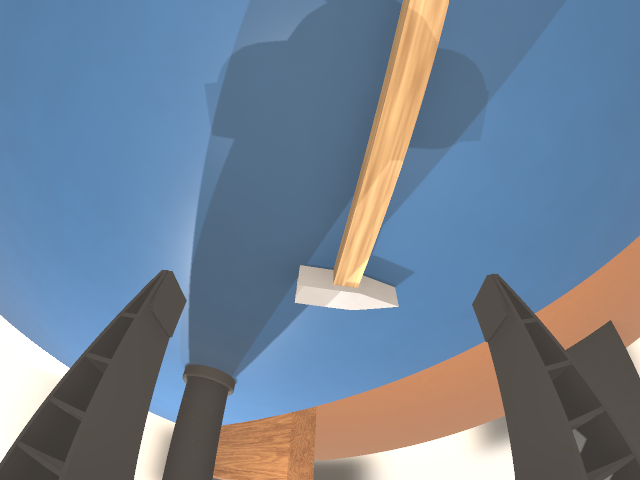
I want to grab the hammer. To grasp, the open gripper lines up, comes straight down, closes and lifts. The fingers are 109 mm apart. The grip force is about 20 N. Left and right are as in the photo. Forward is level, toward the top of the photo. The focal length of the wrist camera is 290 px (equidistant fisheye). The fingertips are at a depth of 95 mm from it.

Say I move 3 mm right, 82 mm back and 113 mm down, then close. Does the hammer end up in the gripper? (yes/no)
yes

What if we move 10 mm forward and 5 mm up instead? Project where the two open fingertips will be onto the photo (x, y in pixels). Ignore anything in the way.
[166, 277] and [494, 281]

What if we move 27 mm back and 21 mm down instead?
[214, 291] and [443, 294]

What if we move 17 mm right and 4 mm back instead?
[225, 297] and [509, 295]

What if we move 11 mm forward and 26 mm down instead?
[196, 220] and [465, 223]

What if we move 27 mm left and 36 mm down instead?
[161, 227] and [394, 228]

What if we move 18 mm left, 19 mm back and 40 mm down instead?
[188, 252] and [403, 256]

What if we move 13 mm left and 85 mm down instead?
[217, 179] and [402, 179]

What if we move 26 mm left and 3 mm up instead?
[124, 285] and [413, 297]
